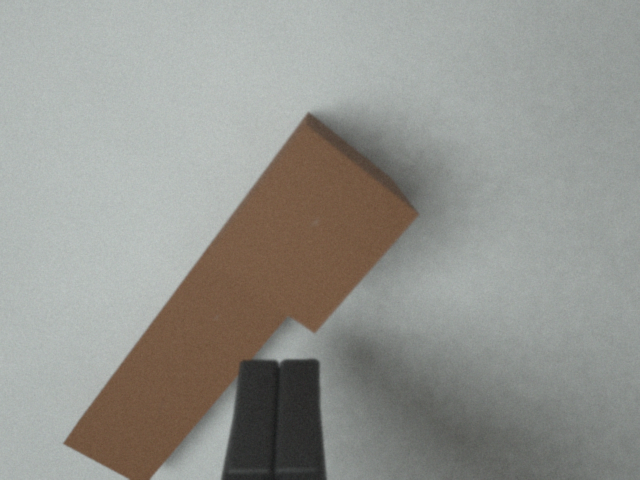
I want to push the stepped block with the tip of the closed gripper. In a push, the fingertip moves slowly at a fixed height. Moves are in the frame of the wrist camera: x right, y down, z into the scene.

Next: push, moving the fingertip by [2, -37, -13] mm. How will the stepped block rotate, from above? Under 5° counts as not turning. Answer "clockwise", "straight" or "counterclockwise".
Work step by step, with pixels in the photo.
The push goes from [282, 383] to [285, 247].
In the photo, it goes mostly up.
The center of mass is at [250, 283]. Projected to the push's height, it's at [240, 317].
The push's line passes right of the center of mass.
Pushing up, right of the center of mass, turns it counterclockwise.
Answer: counterclockwise
